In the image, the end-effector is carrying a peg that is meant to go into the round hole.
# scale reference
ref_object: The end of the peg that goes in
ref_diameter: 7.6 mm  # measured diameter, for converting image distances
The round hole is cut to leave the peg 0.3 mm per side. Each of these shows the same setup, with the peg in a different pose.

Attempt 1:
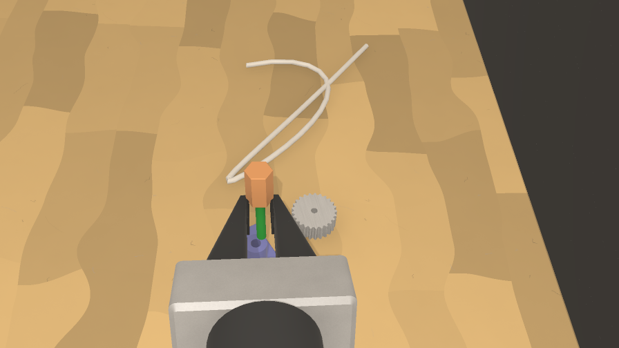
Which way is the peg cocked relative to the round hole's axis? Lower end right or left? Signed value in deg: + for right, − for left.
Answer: 1
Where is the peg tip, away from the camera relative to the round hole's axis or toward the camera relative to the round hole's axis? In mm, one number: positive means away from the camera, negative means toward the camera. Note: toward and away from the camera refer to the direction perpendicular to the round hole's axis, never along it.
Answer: 6
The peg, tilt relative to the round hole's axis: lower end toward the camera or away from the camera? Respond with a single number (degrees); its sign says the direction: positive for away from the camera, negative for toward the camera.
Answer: -4
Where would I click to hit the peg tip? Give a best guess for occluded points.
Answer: [261, 236]
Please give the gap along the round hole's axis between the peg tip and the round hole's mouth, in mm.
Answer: 1

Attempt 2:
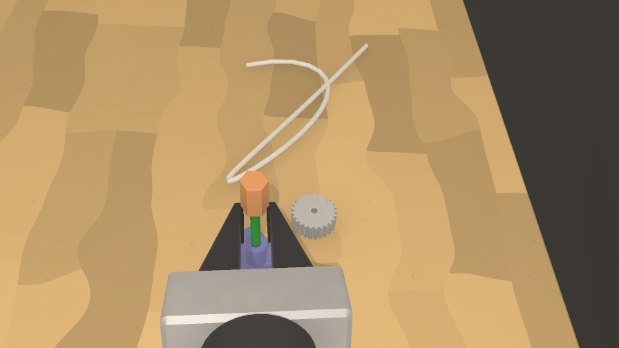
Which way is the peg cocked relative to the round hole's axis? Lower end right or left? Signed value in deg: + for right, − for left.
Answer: 0
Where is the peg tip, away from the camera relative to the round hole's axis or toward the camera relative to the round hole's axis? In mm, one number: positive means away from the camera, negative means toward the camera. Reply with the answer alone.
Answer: 0
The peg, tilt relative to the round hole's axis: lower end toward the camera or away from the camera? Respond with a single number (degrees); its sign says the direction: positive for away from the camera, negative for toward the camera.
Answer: 0
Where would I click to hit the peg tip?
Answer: [255, 241]
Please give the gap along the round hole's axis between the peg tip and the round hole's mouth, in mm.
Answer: 2

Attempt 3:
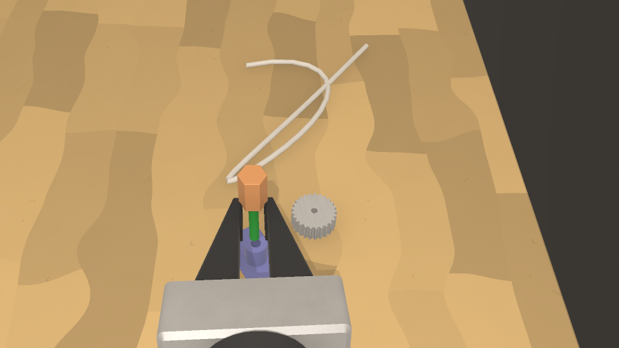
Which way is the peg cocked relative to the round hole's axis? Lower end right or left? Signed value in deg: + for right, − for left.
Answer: 0
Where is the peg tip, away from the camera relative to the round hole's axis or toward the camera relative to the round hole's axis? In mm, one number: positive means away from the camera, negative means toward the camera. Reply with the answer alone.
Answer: -2
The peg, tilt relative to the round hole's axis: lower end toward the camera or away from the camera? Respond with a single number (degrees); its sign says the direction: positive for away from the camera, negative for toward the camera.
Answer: 0
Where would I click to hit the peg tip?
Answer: [254, 237]
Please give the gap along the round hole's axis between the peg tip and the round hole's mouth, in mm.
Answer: 11
